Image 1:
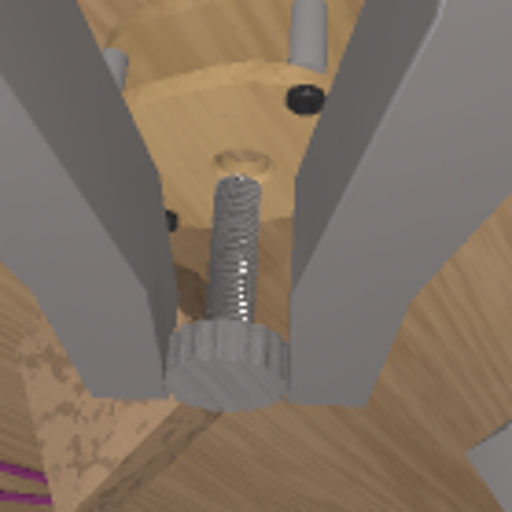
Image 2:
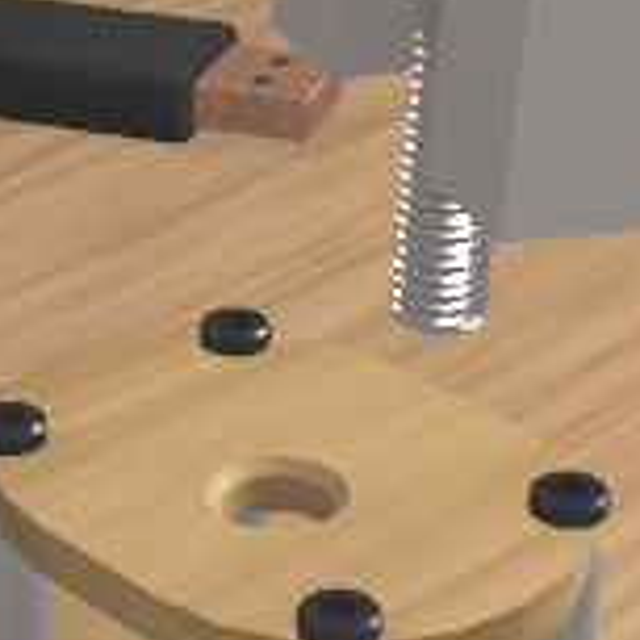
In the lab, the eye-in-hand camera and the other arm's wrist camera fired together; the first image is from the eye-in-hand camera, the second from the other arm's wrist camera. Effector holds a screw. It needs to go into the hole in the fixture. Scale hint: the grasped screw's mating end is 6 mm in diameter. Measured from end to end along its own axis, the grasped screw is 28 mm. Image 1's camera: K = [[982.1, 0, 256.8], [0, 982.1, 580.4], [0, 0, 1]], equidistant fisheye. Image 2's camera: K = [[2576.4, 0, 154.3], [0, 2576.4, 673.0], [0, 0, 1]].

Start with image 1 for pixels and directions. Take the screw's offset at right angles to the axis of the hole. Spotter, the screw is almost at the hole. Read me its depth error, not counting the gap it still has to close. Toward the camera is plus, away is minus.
+10 mm
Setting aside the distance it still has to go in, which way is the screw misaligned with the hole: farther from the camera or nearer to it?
Nearer
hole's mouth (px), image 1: (243, 167)
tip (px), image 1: (238, 187)
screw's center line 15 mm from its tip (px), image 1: (231, 287)
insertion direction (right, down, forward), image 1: [0.06, -0.98, 0.21]
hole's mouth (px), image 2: (277, 492)
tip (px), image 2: (436, 314)
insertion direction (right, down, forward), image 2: [0.01, 0.82, 0.57]
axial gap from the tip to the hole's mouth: 11 mm
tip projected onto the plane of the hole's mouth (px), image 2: (427, 465)
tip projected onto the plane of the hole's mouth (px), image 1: (243, 122)
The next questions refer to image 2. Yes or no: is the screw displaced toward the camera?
No
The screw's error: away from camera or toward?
Away from the camera.
